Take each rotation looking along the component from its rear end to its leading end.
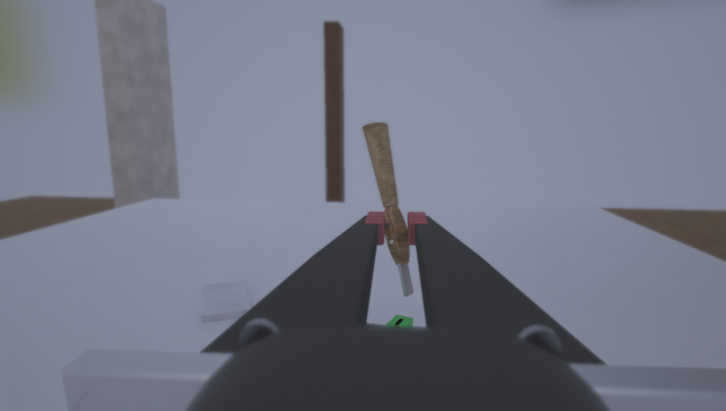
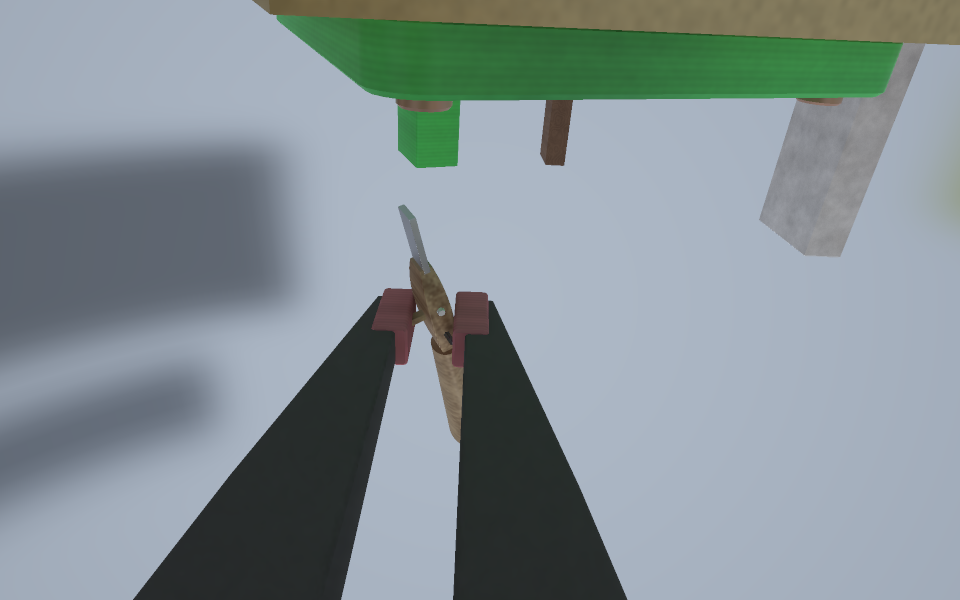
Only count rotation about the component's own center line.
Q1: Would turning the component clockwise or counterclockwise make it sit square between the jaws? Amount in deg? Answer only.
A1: 27.8° counterclockwise
